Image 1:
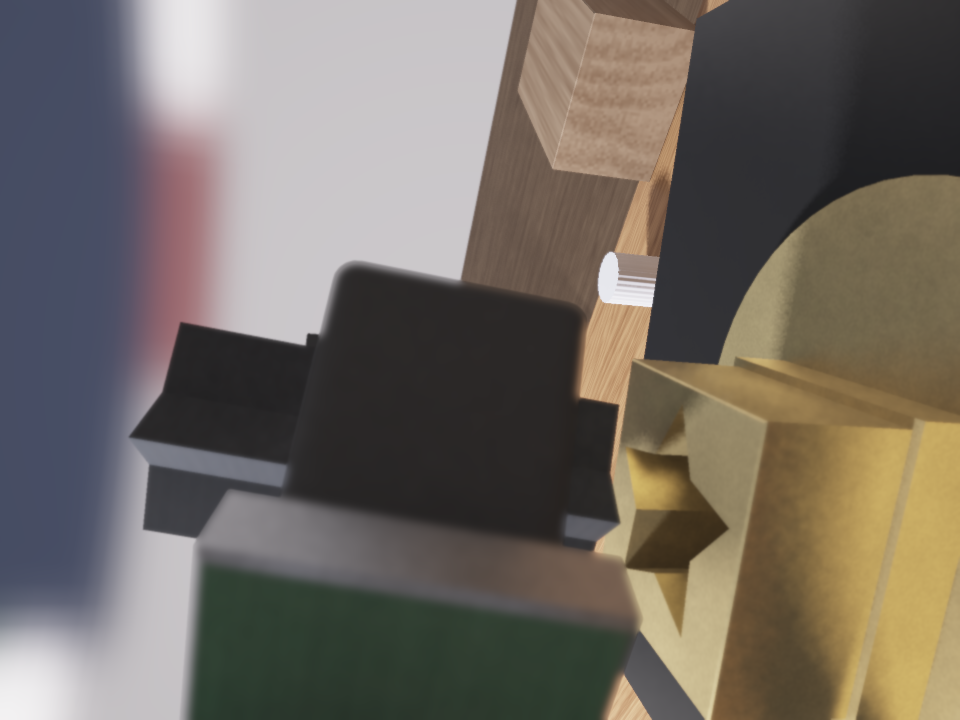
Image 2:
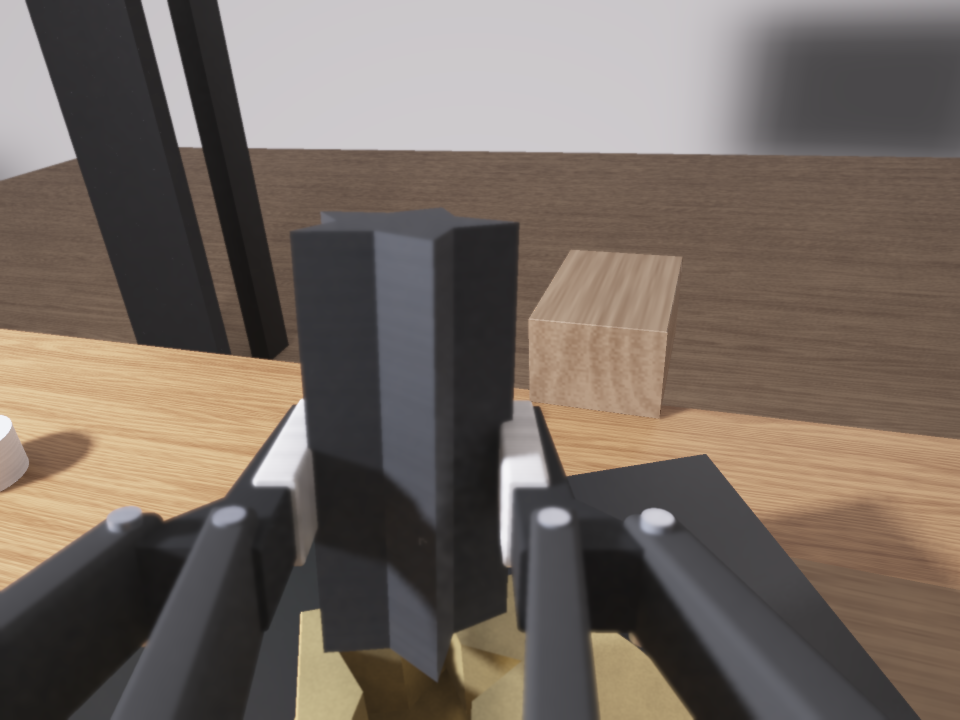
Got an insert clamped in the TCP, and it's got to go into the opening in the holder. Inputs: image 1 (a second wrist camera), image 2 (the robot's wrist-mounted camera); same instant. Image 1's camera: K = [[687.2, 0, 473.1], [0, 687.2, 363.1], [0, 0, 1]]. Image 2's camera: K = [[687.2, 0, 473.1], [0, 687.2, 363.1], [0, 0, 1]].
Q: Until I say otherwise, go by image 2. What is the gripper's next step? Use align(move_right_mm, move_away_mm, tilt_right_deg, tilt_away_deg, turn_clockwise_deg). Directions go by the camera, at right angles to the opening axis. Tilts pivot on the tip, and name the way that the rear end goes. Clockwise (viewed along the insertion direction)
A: align(-0.2, -8.3, -5, -8, -10)
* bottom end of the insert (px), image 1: [592, 496]
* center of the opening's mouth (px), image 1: [663, 514]
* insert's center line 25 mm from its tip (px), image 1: [472, 474]
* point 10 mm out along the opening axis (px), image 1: [616, 513]
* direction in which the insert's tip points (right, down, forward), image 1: [0.98, 0.19, 0.08]
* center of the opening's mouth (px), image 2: [420, 680]
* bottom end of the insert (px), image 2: [411, 612]
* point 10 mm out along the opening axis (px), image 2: [416, 649]
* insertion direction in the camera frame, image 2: [0.05, 0.87, 0.49]
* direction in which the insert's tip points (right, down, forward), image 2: [-0.01, 0.94, 0.34]
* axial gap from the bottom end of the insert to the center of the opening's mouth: 12.0 mm
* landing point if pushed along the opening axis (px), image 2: [416, 648]
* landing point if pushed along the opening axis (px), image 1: [646, 497]
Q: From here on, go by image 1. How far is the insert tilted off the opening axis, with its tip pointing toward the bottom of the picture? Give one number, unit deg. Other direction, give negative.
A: +8
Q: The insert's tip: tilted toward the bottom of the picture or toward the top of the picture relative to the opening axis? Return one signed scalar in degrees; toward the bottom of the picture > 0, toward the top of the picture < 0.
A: +8
